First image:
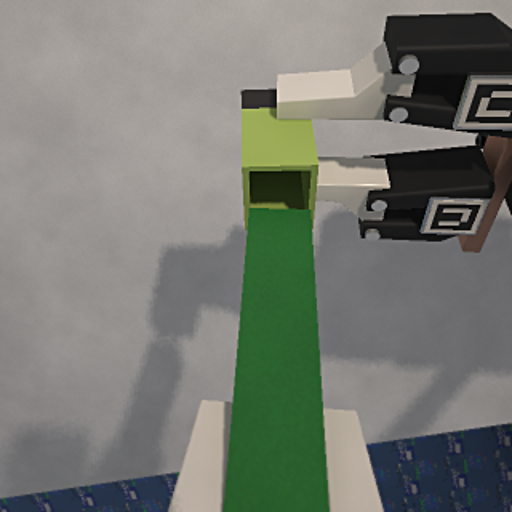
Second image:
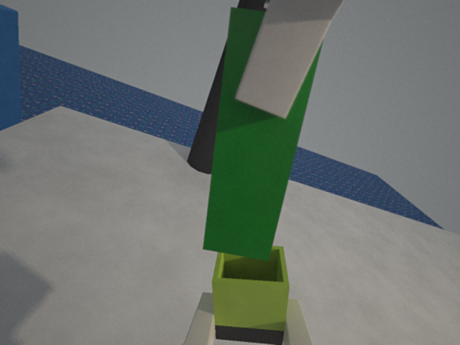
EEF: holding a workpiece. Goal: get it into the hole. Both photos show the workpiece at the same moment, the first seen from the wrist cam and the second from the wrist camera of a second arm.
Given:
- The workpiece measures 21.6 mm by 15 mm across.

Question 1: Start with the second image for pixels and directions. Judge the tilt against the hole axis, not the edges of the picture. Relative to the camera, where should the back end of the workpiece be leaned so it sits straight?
Toward the camera
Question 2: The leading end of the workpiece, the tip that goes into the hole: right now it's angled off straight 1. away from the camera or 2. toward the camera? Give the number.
2
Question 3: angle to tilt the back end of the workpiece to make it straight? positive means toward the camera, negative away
+4°
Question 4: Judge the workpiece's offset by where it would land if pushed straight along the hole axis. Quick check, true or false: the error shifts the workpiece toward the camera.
False
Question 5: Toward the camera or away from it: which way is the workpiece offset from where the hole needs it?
Away
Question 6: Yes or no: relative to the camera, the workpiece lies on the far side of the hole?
Yes
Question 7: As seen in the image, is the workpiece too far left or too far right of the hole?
Too far left
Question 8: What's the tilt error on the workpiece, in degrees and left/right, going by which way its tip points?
9° left
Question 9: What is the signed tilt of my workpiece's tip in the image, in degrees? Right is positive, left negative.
-9°
